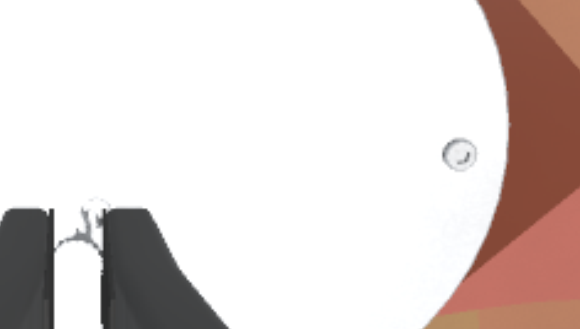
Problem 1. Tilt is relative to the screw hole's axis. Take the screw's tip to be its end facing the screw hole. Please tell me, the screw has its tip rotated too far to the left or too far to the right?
Too far to the right.

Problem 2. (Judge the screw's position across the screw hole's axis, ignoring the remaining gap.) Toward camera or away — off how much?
1.4 mm toward the camera.

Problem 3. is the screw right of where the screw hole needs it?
no

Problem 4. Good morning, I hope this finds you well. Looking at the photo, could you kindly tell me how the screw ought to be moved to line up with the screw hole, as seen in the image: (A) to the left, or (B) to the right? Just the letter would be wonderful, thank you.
B
